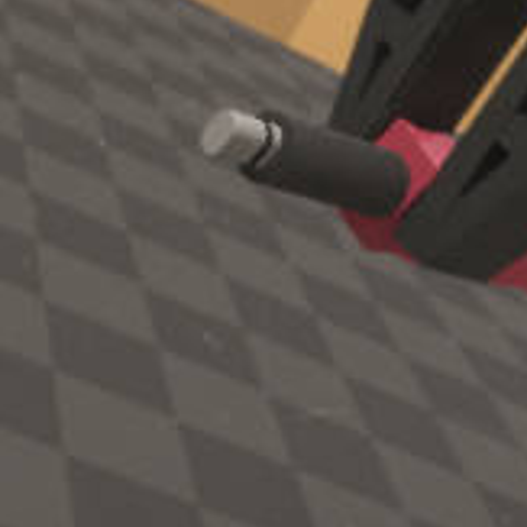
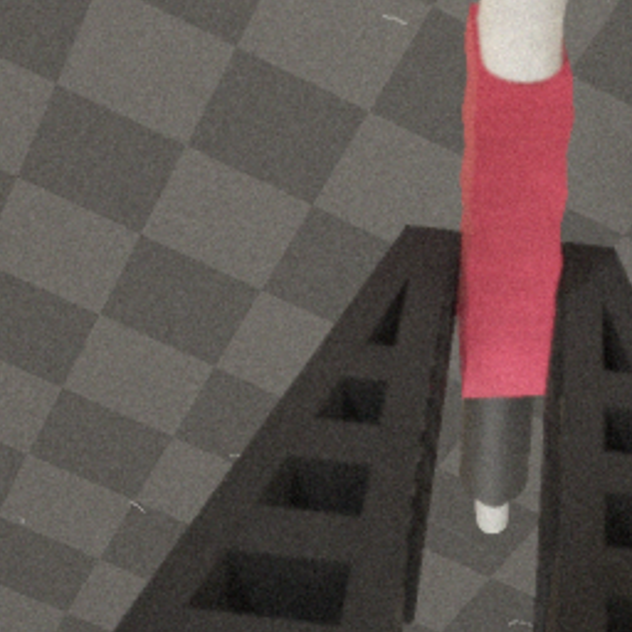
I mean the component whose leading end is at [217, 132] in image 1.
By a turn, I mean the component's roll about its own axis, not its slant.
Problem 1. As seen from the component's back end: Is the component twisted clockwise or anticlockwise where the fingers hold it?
Anticlockwise

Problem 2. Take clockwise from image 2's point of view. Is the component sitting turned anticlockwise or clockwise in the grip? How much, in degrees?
9.1° anticlockwise

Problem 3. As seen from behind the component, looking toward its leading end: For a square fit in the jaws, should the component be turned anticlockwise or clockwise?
Clockwise

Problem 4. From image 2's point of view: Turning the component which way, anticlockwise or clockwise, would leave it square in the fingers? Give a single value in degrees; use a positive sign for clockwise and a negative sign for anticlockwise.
9.1
